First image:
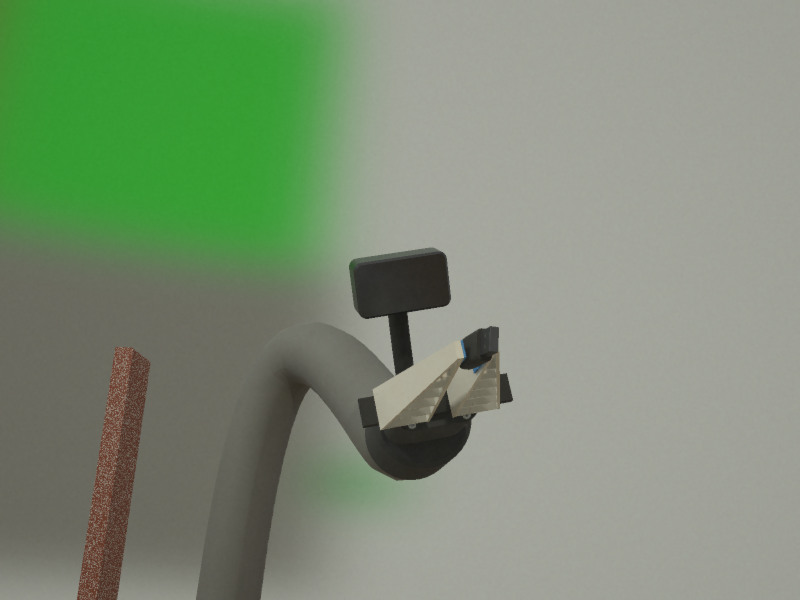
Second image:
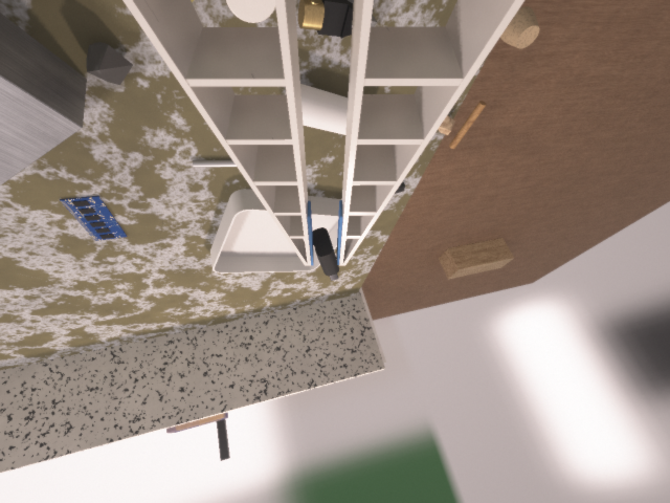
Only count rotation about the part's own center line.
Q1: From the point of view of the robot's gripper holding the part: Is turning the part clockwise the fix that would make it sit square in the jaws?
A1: Yes
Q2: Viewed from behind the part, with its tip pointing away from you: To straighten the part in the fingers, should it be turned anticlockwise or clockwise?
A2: Clockwise
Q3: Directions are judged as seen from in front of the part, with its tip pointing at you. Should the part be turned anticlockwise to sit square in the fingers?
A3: Yes
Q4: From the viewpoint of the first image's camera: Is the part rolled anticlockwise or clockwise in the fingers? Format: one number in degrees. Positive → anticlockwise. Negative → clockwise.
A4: -15
